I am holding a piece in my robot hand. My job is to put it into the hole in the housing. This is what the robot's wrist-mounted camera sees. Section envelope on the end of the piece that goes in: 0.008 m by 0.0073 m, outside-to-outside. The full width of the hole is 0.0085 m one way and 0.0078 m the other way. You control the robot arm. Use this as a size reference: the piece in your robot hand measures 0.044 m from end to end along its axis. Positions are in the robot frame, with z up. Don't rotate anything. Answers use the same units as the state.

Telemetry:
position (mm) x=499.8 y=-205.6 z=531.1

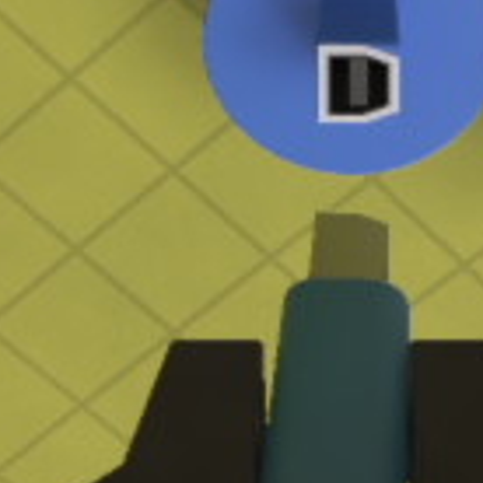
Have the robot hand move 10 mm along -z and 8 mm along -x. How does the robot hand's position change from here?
x=-8.0 y=0.0 z=-10.0

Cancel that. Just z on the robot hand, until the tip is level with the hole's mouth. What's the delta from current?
x=0.0 y=0.0 z=-33.2
